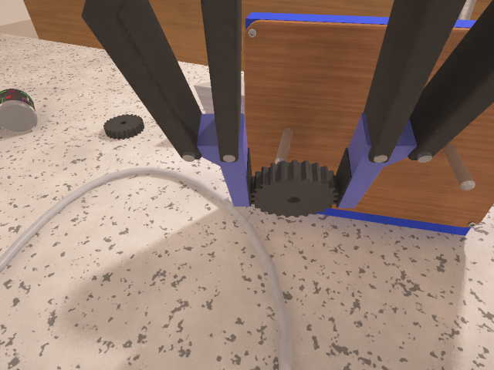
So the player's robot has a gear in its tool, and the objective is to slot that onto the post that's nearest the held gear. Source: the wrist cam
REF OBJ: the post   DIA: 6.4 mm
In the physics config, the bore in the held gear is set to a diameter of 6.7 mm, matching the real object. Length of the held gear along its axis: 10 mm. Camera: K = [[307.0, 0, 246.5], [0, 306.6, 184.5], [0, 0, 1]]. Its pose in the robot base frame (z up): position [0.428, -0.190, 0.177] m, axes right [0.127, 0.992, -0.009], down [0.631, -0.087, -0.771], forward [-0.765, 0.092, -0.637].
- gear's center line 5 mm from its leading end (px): (293, 192)
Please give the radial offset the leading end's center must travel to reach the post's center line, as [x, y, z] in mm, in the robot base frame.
[-3.1, -8.4, -1.8]
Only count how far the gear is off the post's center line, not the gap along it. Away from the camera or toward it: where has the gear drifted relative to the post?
Toward it
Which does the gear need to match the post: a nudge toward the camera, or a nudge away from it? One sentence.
It needs a nudge away from the camera.
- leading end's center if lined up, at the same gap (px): (275, 183)
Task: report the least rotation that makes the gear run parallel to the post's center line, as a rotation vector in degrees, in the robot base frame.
[-7, -20, -10]
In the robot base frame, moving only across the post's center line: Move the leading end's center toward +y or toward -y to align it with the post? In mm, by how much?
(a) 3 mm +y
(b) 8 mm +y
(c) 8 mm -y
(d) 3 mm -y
c
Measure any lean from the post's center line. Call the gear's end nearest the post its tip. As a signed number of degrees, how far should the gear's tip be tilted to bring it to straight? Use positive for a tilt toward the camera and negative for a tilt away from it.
-21°
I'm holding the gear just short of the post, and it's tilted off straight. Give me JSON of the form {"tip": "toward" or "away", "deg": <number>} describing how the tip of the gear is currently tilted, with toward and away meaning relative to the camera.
{"tip": "toward", "deg": 21}
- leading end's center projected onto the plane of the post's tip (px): (296, 163)
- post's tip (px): (280, 164)
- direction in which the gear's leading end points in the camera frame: [0.04, -0.87, 0.49]
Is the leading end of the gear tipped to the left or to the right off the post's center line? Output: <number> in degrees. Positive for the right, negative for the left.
-11
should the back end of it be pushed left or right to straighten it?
left
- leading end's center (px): (292, 183)
